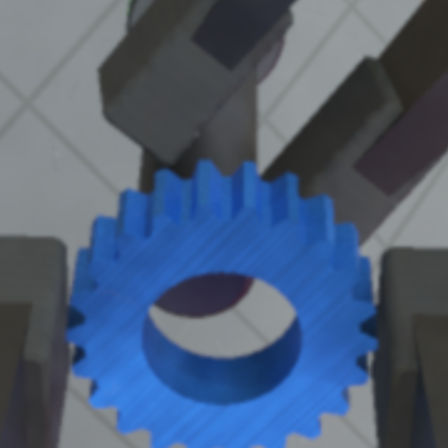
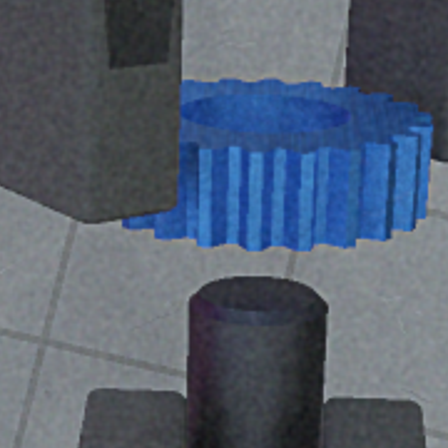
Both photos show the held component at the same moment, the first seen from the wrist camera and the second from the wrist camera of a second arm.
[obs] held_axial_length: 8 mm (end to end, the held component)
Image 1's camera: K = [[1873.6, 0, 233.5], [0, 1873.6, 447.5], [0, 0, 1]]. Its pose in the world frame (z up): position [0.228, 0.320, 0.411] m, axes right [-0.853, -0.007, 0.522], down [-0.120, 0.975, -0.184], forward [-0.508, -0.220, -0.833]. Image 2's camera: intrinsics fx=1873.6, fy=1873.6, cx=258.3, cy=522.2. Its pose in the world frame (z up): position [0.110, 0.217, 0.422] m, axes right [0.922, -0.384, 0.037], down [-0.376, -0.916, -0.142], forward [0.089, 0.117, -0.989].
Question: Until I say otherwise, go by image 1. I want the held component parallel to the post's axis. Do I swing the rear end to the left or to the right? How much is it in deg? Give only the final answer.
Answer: 0 deg
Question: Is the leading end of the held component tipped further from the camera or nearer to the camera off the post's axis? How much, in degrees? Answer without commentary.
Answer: 0 deg
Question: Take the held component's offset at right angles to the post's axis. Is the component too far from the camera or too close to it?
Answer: Too close to the camera, by 3.8 mm.
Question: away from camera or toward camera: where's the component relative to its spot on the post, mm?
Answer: toward camera, 3.8 mm
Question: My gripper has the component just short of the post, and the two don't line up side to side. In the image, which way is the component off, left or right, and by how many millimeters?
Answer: Right, 3.1 mm
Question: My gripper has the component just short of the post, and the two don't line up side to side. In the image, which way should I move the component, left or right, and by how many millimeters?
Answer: Left, 3.1 mm
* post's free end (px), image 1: [193, 270]
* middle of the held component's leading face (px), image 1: [222, 293]
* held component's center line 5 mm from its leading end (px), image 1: [222, 321]
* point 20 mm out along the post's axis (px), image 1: [187, 381]
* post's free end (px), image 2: [258, 293]
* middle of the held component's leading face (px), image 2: [261, 204]
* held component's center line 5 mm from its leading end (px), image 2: [263, 149]
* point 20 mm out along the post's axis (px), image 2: [266, 82]
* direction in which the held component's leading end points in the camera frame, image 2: [-0.03, 0.91, 0.42]
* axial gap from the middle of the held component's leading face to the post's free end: 10.0 mm
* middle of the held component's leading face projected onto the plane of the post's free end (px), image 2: [257, 309]
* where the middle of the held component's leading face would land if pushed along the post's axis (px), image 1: [224, 240]
